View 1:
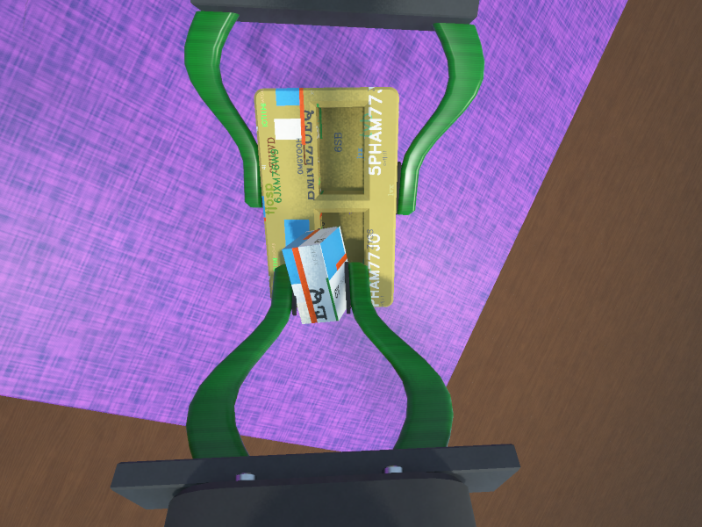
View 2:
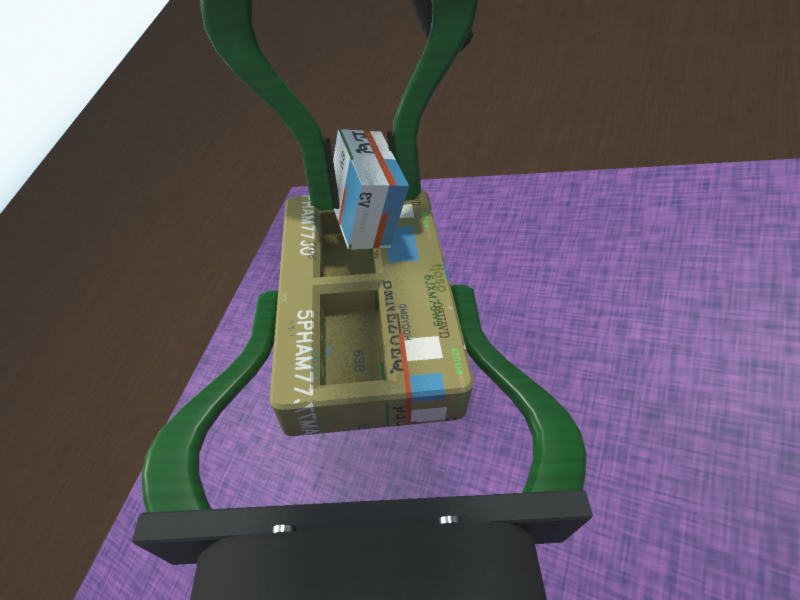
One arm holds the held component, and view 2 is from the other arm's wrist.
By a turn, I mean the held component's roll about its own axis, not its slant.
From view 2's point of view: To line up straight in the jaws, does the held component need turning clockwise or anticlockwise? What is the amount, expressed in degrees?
Clockwise, 12°
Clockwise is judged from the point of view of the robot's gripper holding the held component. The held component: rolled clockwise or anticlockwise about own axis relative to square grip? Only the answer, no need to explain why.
Anticlockwise
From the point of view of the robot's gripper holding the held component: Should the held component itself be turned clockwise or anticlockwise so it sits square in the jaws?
Clockwise
